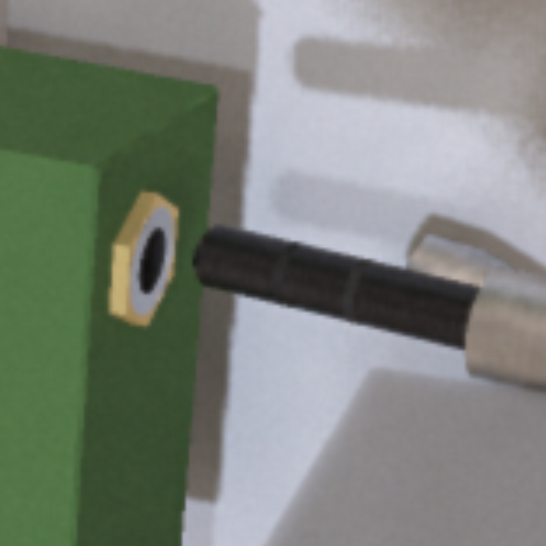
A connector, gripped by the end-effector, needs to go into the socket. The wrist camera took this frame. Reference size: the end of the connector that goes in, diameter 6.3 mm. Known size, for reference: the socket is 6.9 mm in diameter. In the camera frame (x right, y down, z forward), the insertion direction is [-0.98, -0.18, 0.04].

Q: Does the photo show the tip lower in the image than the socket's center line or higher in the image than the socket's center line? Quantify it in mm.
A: 1.7 mm higher

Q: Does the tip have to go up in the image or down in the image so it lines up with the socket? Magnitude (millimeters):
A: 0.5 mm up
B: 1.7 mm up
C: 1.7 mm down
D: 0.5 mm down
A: C

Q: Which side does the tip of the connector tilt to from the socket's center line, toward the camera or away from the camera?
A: Away

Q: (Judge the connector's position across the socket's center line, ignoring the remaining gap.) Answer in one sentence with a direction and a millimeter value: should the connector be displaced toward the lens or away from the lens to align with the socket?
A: It should be displaced 4.3 mm away from the lens.

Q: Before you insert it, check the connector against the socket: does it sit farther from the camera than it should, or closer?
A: Closer

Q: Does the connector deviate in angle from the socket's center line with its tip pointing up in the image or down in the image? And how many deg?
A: 3° up

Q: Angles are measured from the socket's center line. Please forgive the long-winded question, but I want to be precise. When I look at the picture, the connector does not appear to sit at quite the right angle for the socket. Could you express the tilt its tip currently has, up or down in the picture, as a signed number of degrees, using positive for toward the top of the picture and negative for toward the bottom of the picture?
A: +3°

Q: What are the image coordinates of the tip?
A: [204, 253]

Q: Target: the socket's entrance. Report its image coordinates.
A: [152, 260]

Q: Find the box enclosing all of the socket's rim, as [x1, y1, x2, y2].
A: [138, 227, 165, 294]

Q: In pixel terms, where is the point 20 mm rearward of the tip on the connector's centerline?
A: [391, 298]

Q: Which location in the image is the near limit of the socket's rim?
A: [140, 258]

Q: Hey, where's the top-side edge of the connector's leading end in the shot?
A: [210, 231]

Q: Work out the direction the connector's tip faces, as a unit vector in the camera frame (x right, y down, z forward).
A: [-0.96, -0.21, 0.20]

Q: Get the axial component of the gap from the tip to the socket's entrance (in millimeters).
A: 6.4

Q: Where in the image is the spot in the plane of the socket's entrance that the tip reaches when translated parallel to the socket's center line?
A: [141, 241]
